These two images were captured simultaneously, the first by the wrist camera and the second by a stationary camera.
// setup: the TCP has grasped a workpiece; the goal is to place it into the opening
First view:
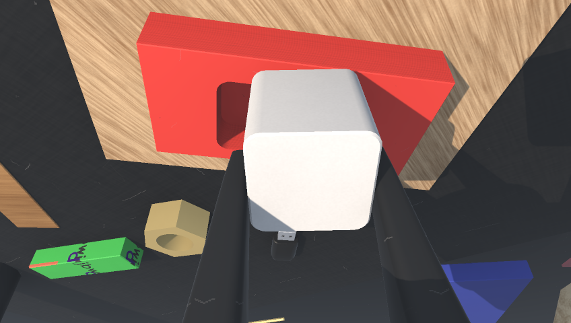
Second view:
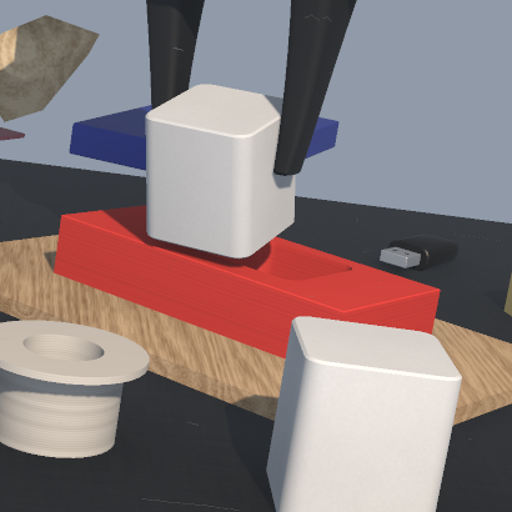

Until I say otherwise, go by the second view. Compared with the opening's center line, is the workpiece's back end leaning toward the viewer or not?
Yes
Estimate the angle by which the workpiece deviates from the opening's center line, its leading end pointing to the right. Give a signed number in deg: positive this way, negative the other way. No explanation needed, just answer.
8
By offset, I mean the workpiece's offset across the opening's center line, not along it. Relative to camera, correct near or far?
Far
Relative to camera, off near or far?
Near
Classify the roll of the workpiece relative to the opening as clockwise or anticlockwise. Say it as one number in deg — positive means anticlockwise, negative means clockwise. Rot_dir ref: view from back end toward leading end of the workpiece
9
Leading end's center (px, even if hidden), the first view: [304, 116]
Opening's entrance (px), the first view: [263, 122]
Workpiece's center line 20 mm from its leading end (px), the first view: [307, 146]
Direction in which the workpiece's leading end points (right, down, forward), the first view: [-0.01, -0.60, 0.80]
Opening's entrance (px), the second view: [277, 259]
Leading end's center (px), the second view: [221, 228]
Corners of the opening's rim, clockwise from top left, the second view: [195, 249], [264, 238], [358, 268], [292, 282]
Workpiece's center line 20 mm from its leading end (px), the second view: [221, 170]
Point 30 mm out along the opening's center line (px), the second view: [293, 169]
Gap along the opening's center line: 7.9 mm
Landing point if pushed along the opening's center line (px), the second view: [217, 251]
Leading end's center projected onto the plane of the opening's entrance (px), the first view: [304, 101]
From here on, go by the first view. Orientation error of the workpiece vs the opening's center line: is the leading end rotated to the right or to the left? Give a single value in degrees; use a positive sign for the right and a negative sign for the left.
-1
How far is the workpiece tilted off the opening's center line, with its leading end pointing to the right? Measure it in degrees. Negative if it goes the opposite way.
-1
